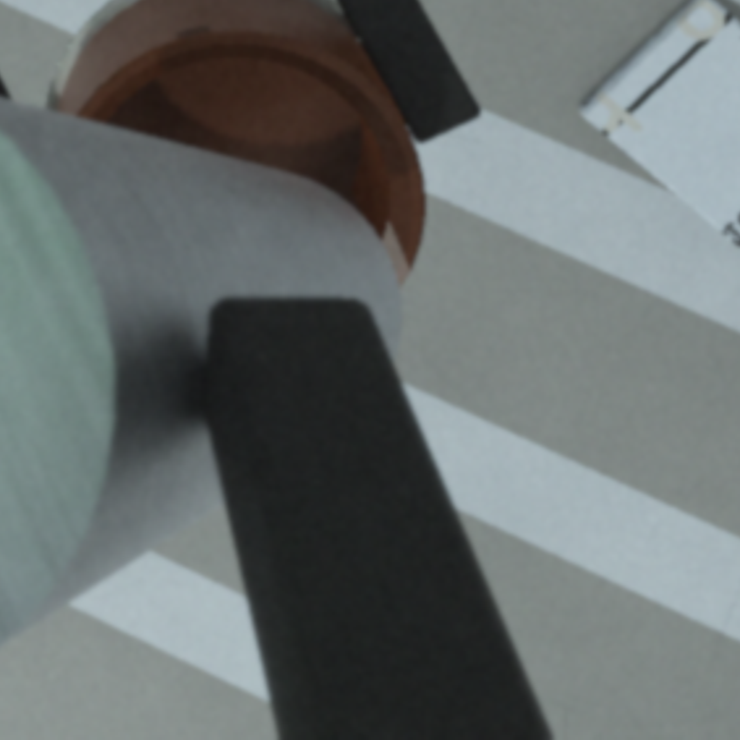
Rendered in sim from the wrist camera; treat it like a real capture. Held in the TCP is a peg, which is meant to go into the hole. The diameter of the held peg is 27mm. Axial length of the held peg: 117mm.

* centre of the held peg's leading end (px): (256, 306)
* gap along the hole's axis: 17.0 mm
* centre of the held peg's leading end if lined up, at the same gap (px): (247, 265)
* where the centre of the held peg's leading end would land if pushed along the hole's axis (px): (243, 244)
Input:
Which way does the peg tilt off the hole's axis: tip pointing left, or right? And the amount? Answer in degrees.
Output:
right, 9 deg
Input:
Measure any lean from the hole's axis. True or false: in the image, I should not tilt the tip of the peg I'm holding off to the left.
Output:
False
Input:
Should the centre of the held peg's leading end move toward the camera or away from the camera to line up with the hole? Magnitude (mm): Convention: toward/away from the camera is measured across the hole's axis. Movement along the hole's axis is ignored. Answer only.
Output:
toward, 4.4 mm
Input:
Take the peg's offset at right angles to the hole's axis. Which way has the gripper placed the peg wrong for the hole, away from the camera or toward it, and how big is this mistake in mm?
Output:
Away from the camera, 4.4 mm.
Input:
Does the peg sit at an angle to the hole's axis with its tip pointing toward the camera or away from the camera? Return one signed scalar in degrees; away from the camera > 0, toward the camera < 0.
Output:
23
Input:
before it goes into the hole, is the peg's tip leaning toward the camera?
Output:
no
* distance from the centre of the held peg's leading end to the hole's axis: 4.4 mm
